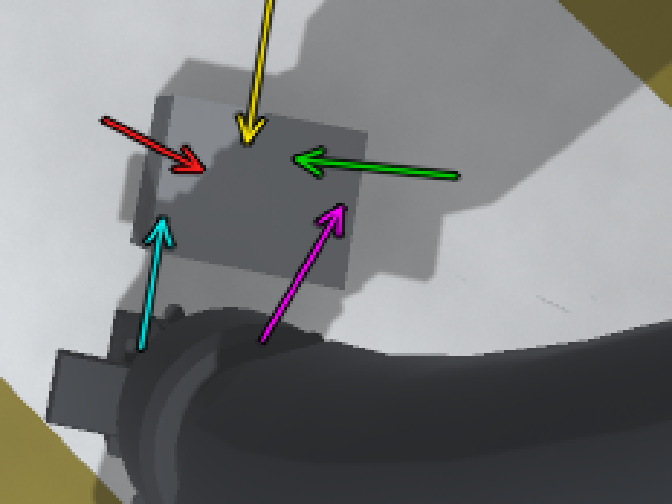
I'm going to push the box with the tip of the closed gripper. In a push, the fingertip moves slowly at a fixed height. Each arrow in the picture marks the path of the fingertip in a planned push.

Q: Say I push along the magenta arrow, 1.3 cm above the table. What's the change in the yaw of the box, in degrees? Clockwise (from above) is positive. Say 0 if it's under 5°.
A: -43
